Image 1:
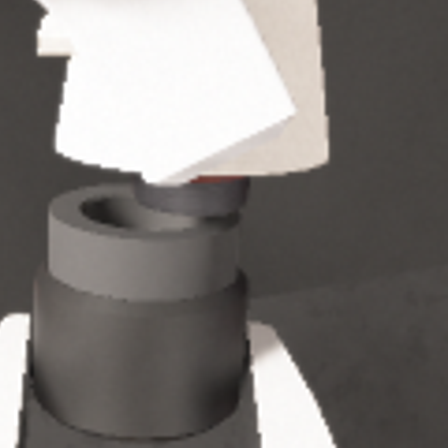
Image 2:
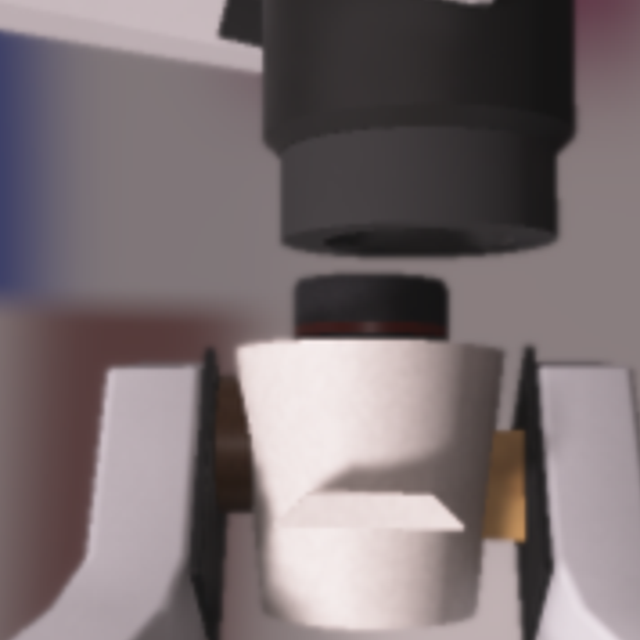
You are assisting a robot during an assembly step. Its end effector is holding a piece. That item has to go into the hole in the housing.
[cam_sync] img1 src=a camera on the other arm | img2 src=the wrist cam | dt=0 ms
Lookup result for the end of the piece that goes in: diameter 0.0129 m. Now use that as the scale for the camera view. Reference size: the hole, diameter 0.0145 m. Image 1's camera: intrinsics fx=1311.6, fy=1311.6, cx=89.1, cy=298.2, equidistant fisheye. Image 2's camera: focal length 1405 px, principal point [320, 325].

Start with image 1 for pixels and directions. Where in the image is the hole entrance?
[145, 210]
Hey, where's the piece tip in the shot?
[190, 199]
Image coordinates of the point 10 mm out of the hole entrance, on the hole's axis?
[149, 125]
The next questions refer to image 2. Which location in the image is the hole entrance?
[418, 242]
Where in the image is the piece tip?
[370, 281]
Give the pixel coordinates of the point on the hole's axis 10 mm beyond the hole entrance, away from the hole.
[419, 367]
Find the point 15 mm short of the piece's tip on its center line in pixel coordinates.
[369, 463]
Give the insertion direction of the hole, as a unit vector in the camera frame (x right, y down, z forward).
[0.00, -1.00, 0.07]
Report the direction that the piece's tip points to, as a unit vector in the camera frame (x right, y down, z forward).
[0.01, -1.00, 0.08]
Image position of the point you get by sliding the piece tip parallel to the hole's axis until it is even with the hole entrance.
[370, 250]
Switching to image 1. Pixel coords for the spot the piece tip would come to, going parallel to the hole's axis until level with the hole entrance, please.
[189, 221]
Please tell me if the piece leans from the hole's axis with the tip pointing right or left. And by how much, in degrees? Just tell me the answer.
0°
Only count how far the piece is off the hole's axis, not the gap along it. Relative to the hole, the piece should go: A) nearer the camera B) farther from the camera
B
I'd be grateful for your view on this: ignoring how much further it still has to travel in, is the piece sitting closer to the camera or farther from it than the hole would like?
closer
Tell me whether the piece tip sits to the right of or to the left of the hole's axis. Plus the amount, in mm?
5.0 mm right
